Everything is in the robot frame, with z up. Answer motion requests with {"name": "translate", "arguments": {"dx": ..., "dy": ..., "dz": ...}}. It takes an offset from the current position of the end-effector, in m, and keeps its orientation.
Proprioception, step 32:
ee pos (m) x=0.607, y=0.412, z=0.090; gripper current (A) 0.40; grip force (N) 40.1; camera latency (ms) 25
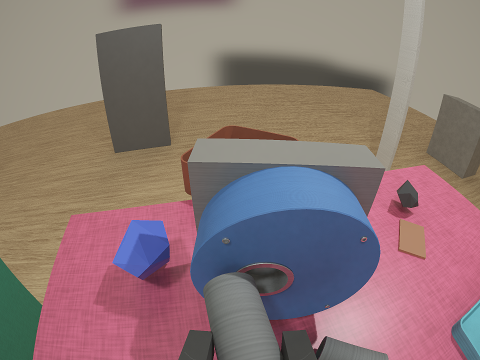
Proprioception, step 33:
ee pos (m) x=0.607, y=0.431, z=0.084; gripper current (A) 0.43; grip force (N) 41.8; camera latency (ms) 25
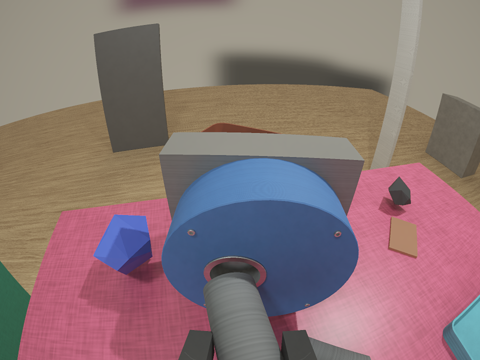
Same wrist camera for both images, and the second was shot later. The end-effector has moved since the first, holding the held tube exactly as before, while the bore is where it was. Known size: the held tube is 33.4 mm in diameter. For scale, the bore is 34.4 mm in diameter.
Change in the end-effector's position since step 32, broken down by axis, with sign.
x=0.000, y=0.019, z=-0.006

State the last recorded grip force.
41.8 N
